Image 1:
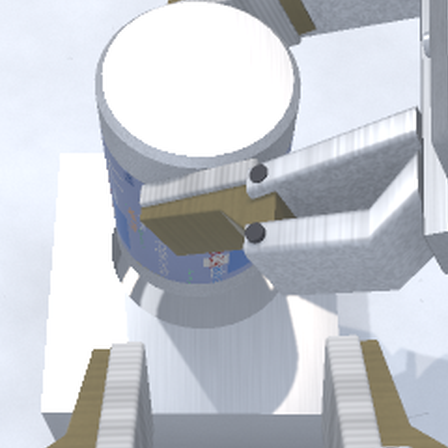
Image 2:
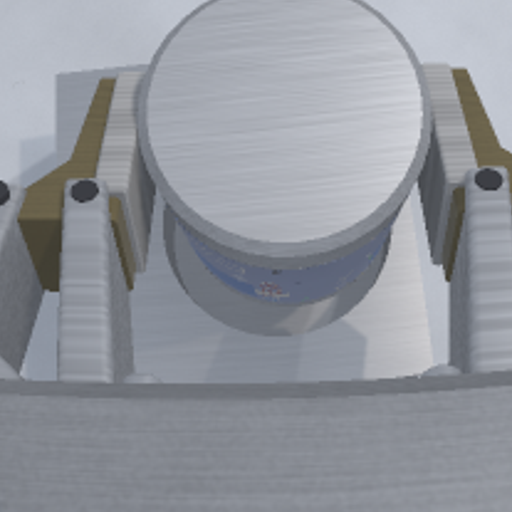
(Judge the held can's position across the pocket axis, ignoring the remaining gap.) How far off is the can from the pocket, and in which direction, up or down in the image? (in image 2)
2 mm up
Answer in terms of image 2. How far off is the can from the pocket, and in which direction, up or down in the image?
2 mm up
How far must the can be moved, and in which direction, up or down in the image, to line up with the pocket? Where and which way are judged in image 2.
2 mm down
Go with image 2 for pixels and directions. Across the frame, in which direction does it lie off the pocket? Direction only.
right
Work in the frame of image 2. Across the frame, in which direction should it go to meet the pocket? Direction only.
left
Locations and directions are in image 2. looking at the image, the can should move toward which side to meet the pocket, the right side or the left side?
the left side
